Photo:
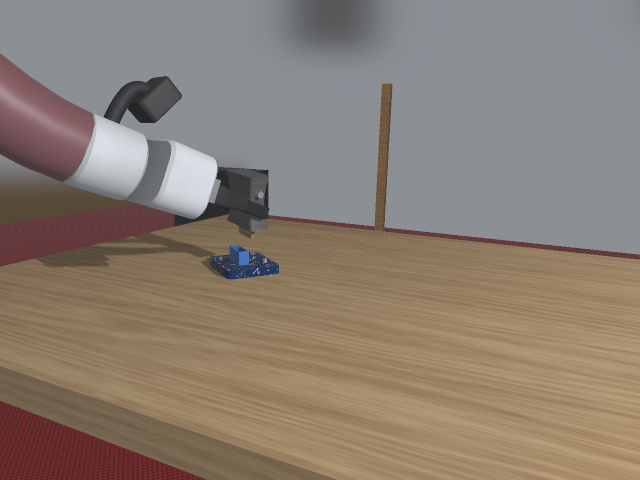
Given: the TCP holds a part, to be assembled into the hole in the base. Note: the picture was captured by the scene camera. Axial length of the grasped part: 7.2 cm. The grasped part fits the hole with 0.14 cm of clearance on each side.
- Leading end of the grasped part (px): [247, 235]
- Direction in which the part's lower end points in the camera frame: [-0.04, 0.95, 0.31]
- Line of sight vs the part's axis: 72°
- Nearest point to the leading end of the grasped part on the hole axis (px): [238, 237]
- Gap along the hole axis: 13 mm
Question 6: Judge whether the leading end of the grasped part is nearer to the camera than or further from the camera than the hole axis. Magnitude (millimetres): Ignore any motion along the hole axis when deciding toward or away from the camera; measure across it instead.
Hard to tell from this view: probably between 5 mm nearer and 15 mm further. A closer look or another angle would help.
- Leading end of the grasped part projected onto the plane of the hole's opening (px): [247, 246]
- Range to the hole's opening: 55.0 cm
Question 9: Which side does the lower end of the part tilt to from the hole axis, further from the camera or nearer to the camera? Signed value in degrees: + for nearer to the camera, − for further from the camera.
-6
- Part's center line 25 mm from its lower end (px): [247, 214]
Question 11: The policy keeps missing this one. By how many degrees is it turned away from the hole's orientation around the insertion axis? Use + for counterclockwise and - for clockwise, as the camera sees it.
12°
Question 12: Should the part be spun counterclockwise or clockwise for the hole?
Clockwise
